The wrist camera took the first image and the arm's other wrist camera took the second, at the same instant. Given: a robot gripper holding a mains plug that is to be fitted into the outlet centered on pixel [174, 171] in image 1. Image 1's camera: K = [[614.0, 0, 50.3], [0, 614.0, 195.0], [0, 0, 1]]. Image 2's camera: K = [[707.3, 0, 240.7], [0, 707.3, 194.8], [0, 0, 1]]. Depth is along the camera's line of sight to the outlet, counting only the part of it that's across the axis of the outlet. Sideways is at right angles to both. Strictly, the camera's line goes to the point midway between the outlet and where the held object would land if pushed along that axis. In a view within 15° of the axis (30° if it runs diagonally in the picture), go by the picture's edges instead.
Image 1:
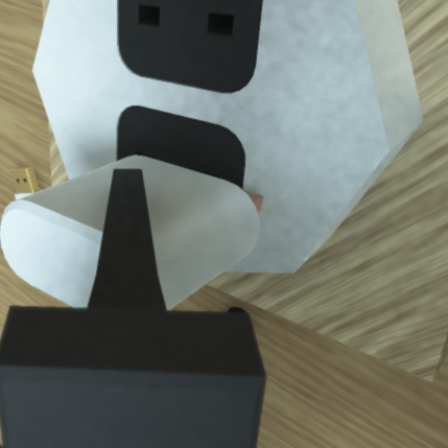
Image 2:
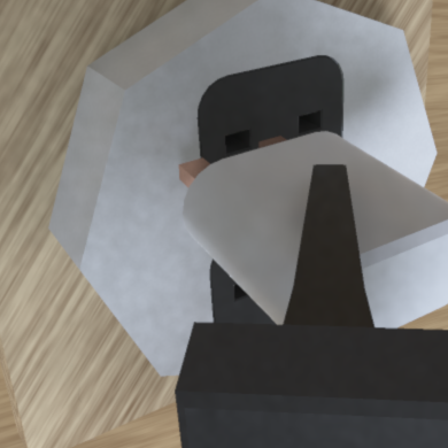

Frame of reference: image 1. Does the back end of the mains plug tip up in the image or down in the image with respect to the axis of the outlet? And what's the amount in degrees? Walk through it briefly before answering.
Tip at x=214, y=187
50 mm back along its center line: x=96, y=249
If it were straight, that would be at x=96, y=265
The difference has a component of 14.2 px up in the image
At about 4.54 px/mm, that's 14.2 / 4.54 = 3.1 mm
Its back end leans asin(3.1 / 50) = 4° that way, so its tip points down in the image
So: 4° up
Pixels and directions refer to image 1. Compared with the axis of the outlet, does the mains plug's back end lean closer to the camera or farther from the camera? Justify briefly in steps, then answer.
If it were straight, the mains plug would be seen about 38° from end-on
It's seen about 35° from end-on
Its back end leans 38 - 35 = 3° closer to the camera, so its tip points farther from the camera
So: Closer
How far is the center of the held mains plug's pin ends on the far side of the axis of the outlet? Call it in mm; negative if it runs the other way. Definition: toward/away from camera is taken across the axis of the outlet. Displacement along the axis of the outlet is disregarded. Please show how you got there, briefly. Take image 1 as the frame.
Image 1: tip at x=214, y=187, outlet at x=174, y=171
Image 2: tip at x=230, y=156, outlet at x=275, y=131
Let g be the gap along the axis, d the offset away from image 1's camera, and s the offset downward in image 1
s ≈ 9.9 mm
In image 1 it looks -7.0 mm out along the axis: 0.65 g + 0.76 d - 0.03 s = -7.0
In image 2 it looks 10.2 mm across the axis (down is positive): -0.98 d - 0.19 s = 10.2
Solving: g = 4.1 mm, d = -12.3 mm
So: -12.3
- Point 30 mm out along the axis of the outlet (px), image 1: x=110, y=208
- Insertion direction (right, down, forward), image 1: [0.69, -0.36, 0.63]
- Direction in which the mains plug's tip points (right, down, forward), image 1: [0.70, -0.28, 0.66]
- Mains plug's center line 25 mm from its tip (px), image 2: x=289, y=202
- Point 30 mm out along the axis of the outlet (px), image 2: x=350, y=171
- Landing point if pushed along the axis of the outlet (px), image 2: x=222, y=150
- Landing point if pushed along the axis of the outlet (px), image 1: x=222, y=182
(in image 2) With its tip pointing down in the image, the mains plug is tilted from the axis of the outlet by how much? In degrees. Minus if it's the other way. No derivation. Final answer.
-4
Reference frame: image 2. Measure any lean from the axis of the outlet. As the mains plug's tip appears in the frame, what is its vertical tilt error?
Tip tilted up
